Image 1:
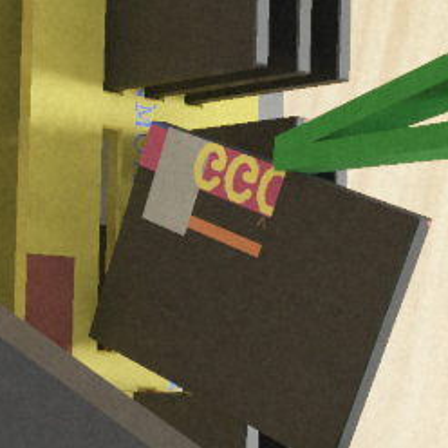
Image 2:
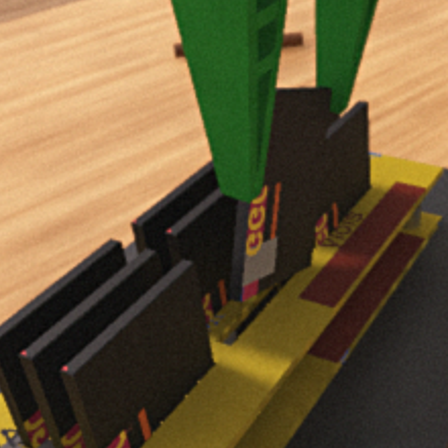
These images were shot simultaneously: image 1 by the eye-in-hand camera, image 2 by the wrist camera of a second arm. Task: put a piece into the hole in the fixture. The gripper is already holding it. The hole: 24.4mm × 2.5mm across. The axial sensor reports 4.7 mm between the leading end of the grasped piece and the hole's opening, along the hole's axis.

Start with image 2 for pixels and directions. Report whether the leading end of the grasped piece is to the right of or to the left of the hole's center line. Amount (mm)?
right, 2 mm

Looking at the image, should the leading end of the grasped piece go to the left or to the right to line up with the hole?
left

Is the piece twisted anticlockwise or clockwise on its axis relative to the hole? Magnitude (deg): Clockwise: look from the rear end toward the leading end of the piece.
anticlockwise, 2°

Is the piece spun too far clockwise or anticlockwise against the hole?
anticlockwise

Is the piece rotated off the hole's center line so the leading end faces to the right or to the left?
left

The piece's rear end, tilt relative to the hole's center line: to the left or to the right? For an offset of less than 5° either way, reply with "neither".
right

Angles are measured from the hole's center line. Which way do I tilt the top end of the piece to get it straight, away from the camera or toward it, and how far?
Toward the camera, 18 degrees

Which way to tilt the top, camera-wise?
Toward the camera.
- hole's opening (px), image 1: [109, 239]
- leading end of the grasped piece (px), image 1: [125, 230]
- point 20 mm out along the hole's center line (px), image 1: [264, 230]
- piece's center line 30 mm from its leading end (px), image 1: [361, 338]
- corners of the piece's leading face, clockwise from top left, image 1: [150, 119], [164, 121], [100, 335], [86, 335]
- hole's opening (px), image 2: [264, 297]
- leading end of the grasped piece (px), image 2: [273, 281]
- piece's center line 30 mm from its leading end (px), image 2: [292, 101]
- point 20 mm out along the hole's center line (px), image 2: [251, 198]
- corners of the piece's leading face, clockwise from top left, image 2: [228, 299], [301, 263], [311, 266], [240, 303]
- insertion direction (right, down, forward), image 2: [0.01, 0.83, 0.56]
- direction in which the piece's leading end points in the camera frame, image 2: [-0.13, 0.96, 0.24]
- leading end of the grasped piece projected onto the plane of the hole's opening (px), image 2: [276, 303]
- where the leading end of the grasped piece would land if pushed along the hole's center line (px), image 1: [92, 232]

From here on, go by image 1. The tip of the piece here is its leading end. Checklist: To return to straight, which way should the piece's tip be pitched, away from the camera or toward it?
The tip should be pitched 2° toward the camera.

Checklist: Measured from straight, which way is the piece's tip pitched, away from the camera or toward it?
The tip is pitched 2° away from the camera.
